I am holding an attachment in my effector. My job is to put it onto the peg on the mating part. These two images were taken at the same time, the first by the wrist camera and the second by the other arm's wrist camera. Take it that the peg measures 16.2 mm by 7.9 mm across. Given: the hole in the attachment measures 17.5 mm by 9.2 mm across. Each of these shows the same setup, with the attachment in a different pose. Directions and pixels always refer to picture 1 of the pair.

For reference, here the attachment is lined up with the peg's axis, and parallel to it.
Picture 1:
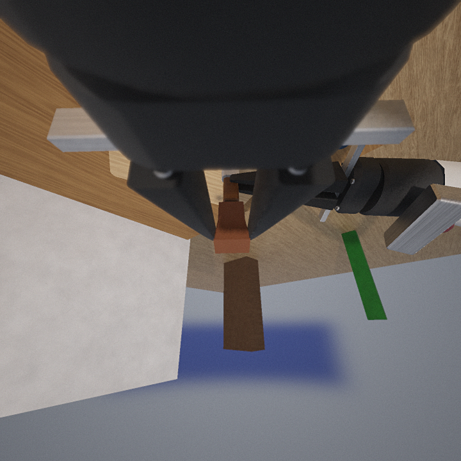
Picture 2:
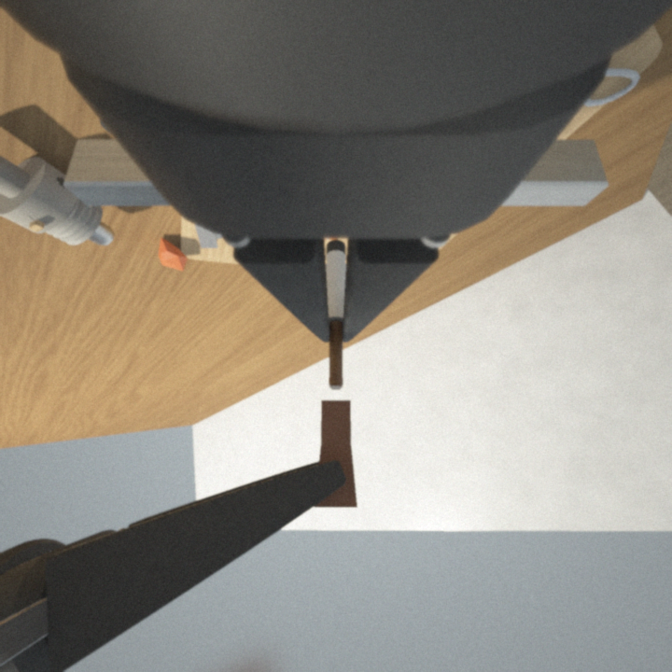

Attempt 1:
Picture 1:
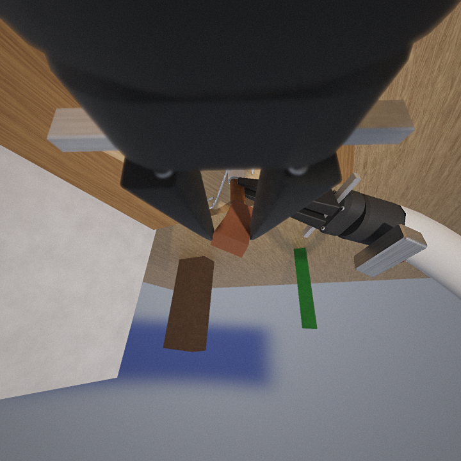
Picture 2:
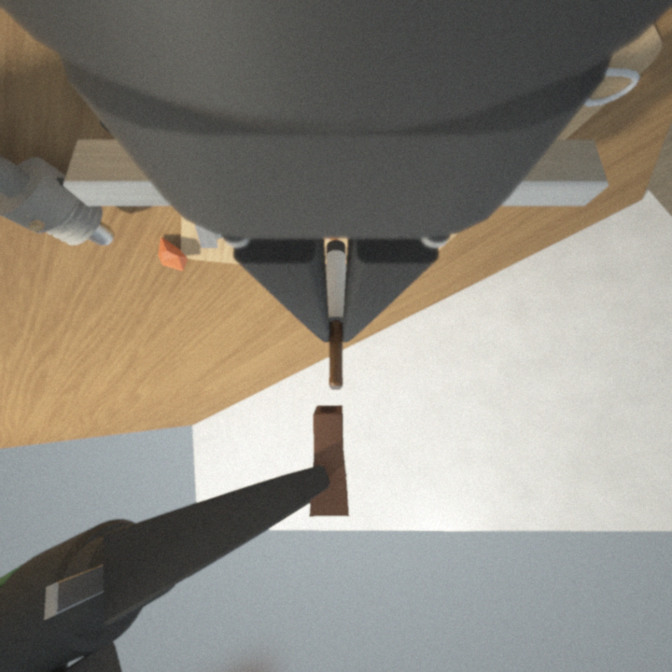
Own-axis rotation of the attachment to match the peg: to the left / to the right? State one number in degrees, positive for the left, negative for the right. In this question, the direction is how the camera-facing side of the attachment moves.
-1
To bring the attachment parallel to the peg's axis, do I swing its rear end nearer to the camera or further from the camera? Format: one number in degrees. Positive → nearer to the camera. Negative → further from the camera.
-5
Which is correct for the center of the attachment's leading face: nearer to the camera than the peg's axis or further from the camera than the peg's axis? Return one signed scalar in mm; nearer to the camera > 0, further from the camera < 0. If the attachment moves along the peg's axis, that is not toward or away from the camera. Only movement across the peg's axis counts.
3
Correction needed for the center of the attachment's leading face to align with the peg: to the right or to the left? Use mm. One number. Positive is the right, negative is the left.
-4
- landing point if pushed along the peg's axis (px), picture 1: (242, 201)
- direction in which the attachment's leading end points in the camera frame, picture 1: [0.29, -0.69, 0.67]

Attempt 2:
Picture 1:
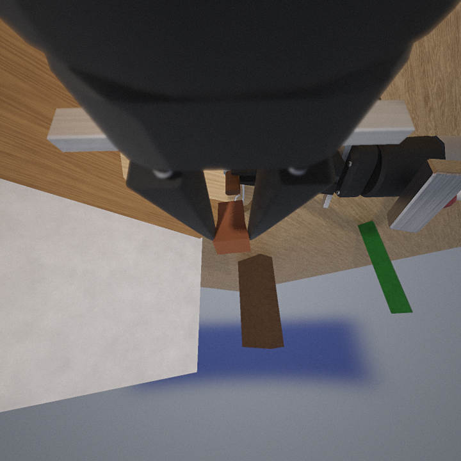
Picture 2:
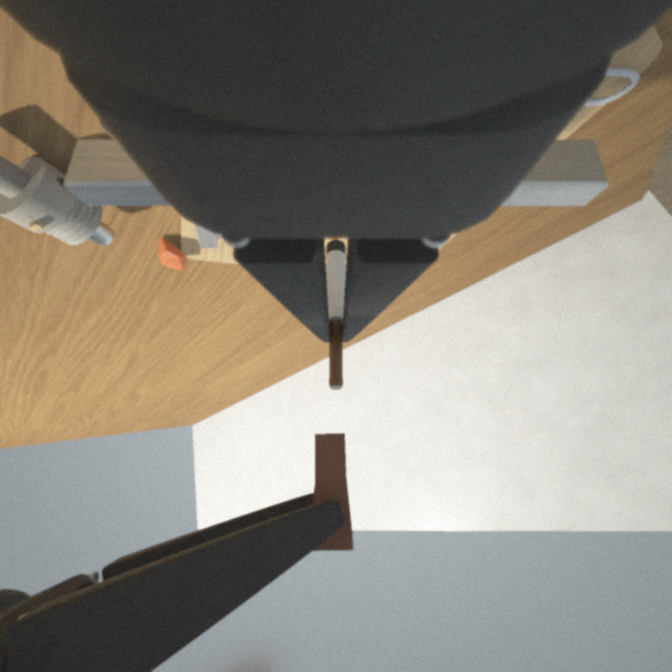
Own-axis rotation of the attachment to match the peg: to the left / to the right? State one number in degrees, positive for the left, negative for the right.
-2
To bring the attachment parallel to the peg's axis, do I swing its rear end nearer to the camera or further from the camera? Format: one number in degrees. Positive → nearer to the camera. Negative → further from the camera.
1
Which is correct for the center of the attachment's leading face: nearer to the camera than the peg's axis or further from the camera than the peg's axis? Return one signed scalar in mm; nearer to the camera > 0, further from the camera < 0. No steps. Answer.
3
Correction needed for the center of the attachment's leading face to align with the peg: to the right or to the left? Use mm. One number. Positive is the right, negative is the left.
2
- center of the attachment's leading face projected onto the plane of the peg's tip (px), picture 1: (230, 191)
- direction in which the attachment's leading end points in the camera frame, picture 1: [-0.02, -0.78, 0.63]

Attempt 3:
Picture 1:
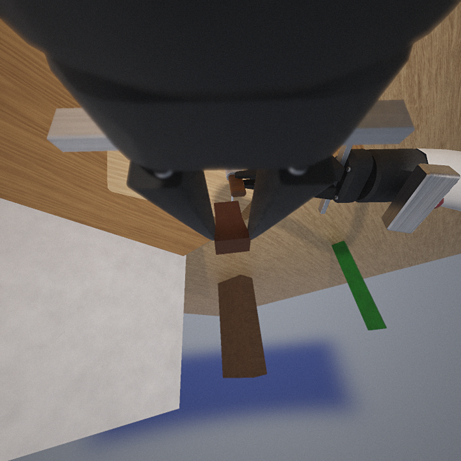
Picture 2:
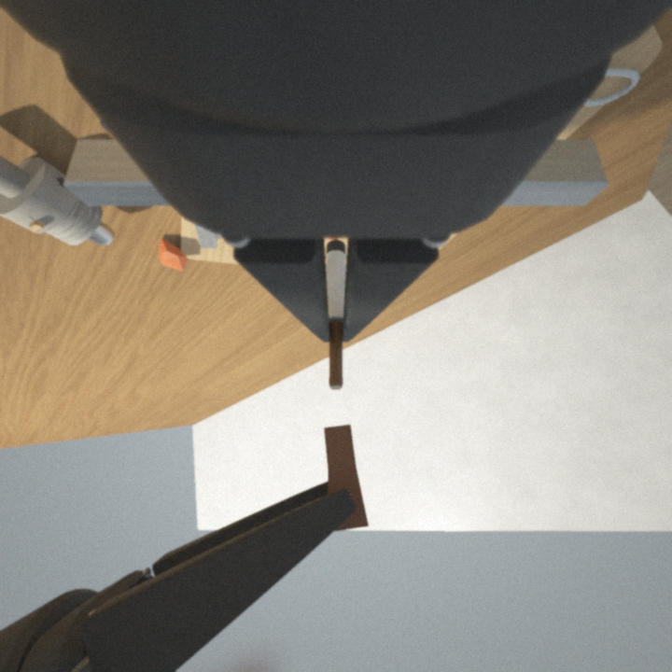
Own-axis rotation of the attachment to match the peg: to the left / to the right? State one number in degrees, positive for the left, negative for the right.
0
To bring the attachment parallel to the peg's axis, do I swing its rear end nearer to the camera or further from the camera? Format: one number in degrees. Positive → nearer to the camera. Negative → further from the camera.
7
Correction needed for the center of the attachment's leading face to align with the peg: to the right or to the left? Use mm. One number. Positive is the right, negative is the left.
14
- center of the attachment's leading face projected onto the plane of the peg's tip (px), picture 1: (224, 196)
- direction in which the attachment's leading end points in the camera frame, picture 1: [-0.13, -0.76, 0.64]

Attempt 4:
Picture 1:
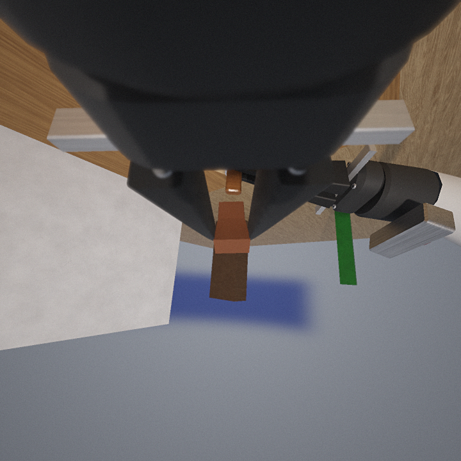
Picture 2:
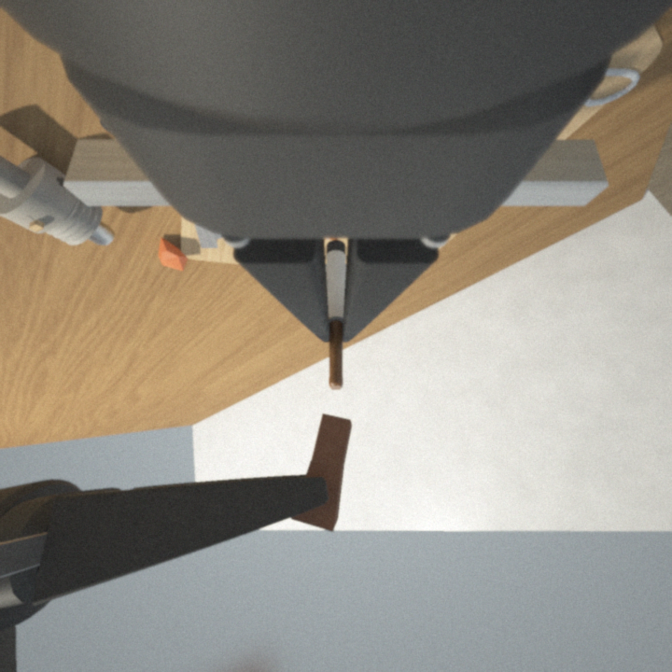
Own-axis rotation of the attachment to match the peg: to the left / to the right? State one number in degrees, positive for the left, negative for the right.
-5
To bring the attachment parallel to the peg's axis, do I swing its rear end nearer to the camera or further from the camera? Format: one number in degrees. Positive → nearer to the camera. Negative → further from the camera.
-13
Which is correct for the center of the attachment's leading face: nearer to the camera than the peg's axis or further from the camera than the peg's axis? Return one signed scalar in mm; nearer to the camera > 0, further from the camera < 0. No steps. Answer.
-1
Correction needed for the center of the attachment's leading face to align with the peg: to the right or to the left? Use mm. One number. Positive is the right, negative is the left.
1
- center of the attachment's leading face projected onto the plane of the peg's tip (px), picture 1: (231, 193)
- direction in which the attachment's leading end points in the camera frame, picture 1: [-0.01, -0.76, 0.65]
